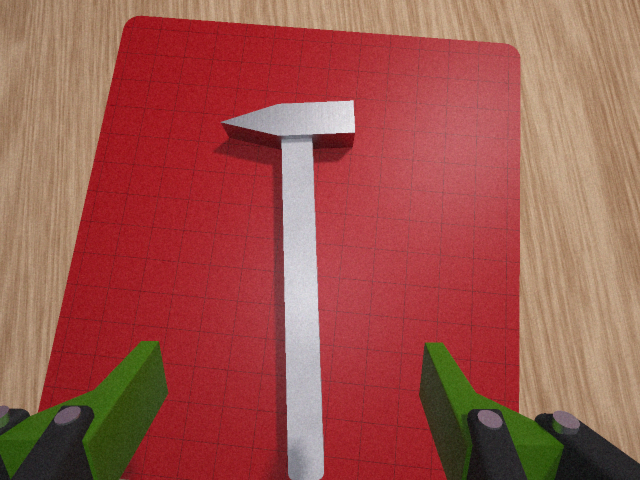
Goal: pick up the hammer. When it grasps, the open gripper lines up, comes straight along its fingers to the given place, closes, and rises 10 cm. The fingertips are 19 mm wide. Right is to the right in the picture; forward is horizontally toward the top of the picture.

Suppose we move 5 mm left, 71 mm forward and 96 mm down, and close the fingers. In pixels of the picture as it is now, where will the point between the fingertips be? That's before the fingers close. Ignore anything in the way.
[300, 214]

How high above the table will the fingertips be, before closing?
10 mm

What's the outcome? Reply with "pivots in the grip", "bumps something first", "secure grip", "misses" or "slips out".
secure grip

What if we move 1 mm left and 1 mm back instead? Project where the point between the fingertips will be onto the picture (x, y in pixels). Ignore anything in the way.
[289, 373]

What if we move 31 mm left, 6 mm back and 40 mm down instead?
[223, 367]

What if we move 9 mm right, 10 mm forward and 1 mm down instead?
[324, 332]

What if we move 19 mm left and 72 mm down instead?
[266, 343]
